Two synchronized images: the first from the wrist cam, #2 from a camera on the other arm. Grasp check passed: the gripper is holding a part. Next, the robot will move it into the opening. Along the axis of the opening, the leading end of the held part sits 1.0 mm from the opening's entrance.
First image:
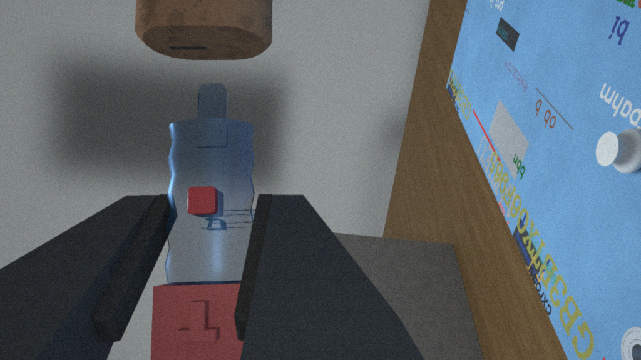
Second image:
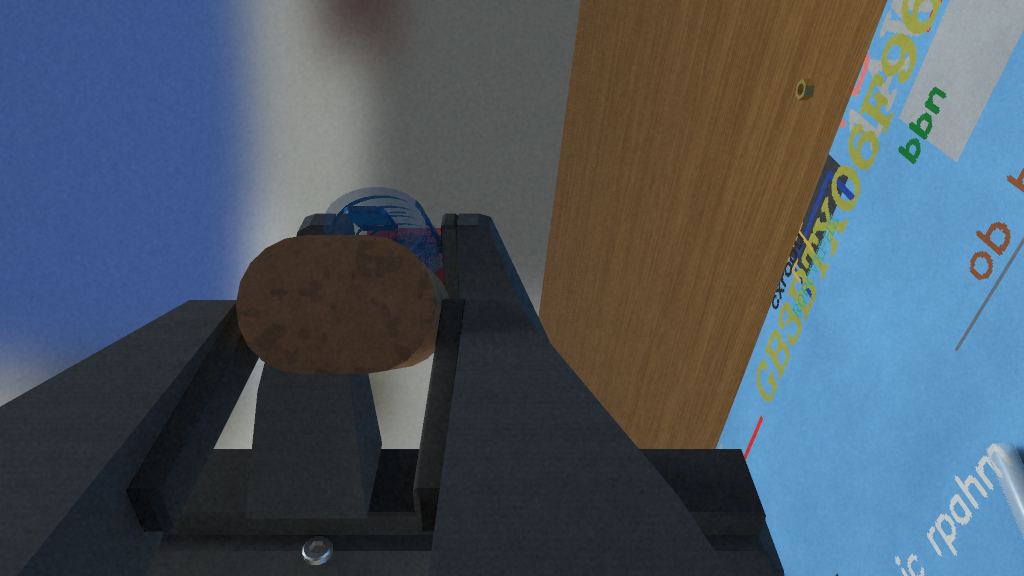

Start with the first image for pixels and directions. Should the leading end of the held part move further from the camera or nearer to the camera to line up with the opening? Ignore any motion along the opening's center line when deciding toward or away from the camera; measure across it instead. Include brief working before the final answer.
The first image: tip at (213, 83), opening at (188, 48)
The second image: tip at (361, 208), opening at (350, 303)
Let g be the gap along the axis, d the offset away from the first image's camera, and s the offset to the right in the first image
s ≈ 3.4 mm
In the first image it looks 4.8 mm out along the axis: 0.92 g + 0.39 d - 0.01 s = 4.8
In the second image it looks -10.3 mm across the axis (down is positive): -0.86 d - 0.51 s = -10.3
Solving: g = 1.0 mm, d = 10.0 mm
Answer: Nearer

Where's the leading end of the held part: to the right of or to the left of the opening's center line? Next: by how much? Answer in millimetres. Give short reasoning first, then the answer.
Tip at (213, 83), opening at (188, 48)
Gap along the axis ≈ 1.0 mm
Pushed straight in, it lands at (213, 77)
Its miss has a component of 25.7 px to the right
Scale that way ≈ 7.45 px/mm
Offset = 25.7 / 7.45 = 3.4 mm
Answer: Right, 3.4 mm

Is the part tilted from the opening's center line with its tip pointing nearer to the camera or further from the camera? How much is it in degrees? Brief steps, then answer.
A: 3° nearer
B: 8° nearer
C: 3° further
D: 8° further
If it were straight, the part would be seen about 71° from end-on
It's seen about 68° from end-on
Its tail end leans 71 - 68 = 3° nearer to the camera, so its tip points further from the camera
Answer: C

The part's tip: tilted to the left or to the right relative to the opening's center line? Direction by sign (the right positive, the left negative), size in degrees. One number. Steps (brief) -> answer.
Tip at (213, 83)
30 mm back along its center line: (209, 287)
If it were straight, that would be at (207, 286)
The difference has a component of 1.9 px to the right
At about 7.31 px/mm, that's 1.9 / 7.31 = 0.3 mm
Its tail end leans asin(0.3 / 30) = 1° that way, so its tip points to the left
Answer: -1

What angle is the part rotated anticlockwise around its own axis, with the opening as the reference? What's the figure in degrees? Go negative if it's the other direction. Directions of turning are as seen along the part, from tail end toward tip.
0
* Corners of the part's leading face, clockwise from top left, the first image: (202, 83), (222, 83), (223, 84), (203, 84)
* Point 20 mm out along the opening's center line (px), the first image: (182, 204)
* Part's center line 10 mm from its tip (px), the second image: (380, 228)
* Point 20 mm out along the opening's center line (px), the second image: (385, 312)
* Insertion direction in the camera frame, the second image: [0.00, -0.09, -1.00]
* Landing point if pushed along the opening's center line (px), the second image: (359, 206)
